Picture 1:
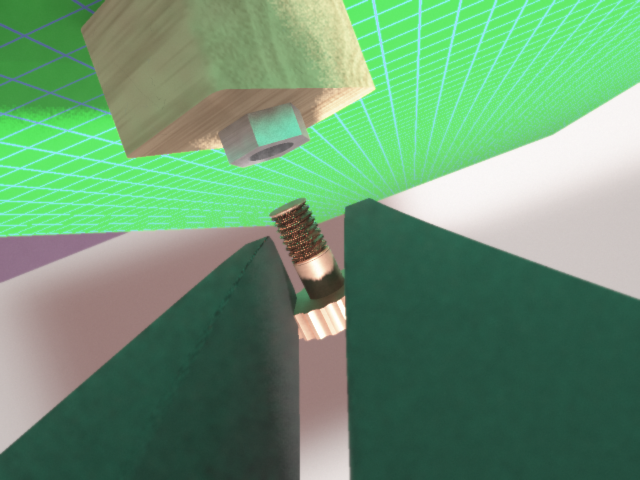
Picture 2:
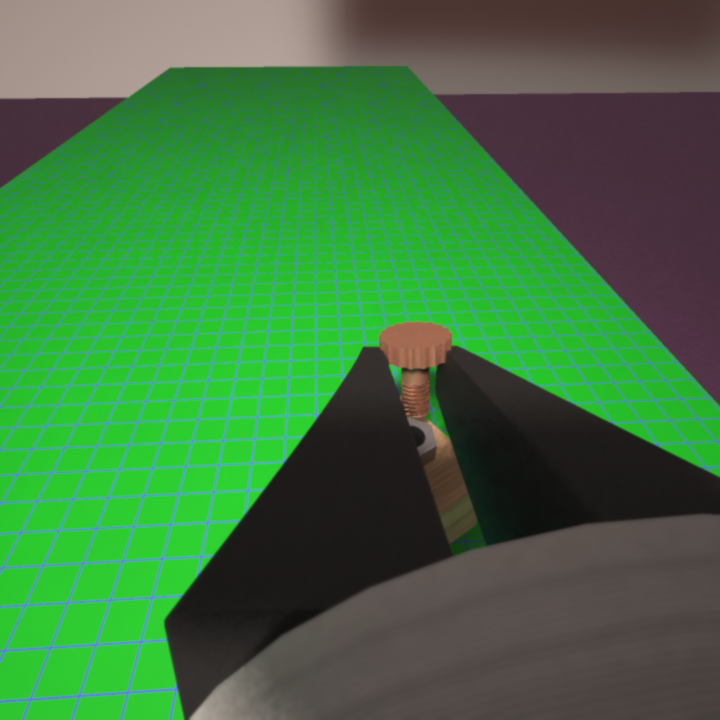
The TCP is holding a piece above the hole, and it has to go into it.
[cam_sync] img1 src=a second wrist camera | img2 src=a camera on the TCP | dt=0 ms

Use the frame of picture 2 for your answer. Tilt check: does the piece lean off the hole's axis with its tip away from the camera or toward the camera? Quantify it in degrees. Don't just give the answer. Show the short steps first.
Tip at (415, 411)
20 mm back along its center line: (415, 360)
If it were straight, that would be at (421, 368)
The difference has a component of 8.3 px away from the camera
At about 1.89 px/mm, that's 8.3 / 1.89 = 4.4 mm
Its tail end leans asin(4.4 / 20) = 13° that way, so its tip points toward the camera
=> toward, 13 degrees
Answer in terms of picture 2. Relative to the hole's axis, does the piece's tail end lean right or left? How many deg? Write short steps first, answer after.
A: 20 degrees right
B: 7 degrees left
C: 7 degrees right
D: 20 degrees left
Tip at (415, 411)
20 mm back along its center line: (415, 360)
If it were straight, that would be at (421, 368)
The difference has a component of 6.8 px left
At about 3.01 px/mm, that's 6.8 / 3.01 = 2.3 mm
Its tail end leans asin(2.3 / 20) = 7° that way, so its tip points right
=> B
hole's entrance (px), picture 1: (271, 151)
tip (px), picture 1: (286, 205)
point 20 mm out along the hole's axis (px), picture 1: (300, 231)
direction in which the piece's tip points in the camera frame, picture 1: [-0.42, -0.88, -0.20]
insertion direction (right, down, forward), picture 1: [-0.35, -0.94, 0.03]
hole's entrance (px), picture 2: (410, 436)
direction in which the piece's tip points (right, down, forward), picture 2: [0.07, 0.89, 0.46]
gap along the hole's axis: 13.3 mm
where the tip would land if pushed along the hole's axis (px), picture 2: (412, 436)
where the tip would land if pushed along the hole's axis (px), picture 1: (267, 153)
